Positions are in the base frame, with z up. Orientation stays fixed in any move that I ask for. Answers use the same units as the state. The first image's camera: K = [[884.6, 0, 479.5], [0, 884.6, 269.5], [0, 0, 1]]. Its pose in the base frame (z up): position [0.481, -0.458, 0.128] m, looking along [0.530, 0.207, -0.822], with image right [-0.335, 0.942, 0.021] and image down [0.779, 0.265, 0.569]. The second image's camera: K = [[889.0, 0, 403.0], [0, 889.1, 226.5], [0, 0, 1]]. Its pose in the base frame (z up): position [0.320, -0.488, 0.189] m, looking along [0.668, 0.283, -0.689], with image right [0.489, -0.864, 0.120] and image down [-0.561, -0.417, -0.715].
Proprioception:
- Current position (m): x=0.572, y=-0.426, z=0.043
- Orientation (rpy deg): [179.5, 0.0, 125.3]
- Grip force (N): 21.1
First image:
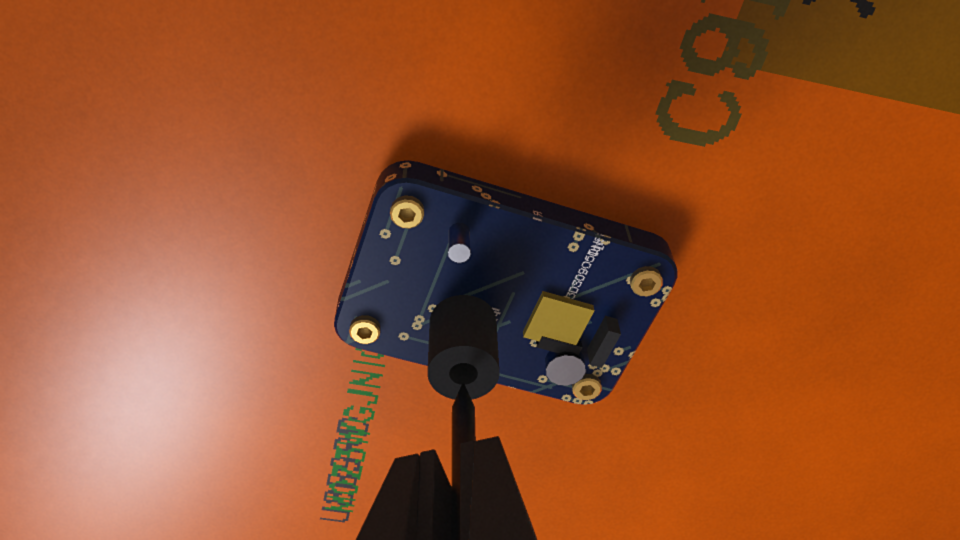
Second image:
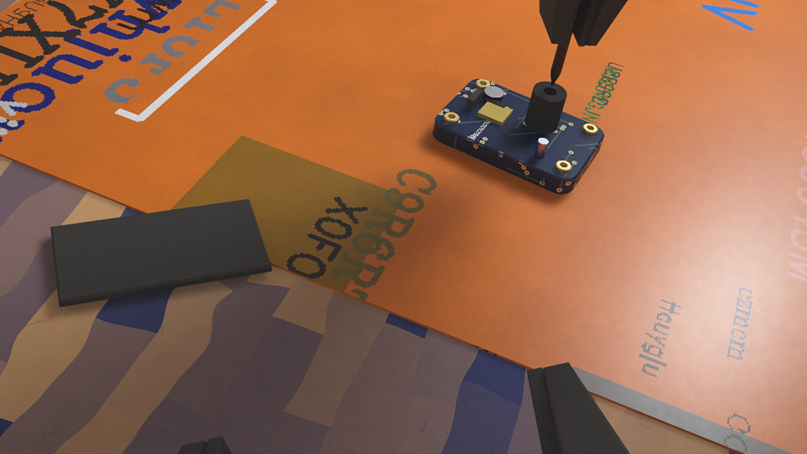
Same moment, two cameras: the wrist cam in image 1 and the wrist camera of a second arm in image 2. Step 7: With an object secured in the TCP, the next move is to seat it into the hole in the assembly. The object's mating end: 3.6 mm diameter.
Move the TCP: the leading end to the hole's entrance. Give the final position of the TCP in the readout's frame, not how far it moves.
x=0.572, y=-0.426, z=0.041
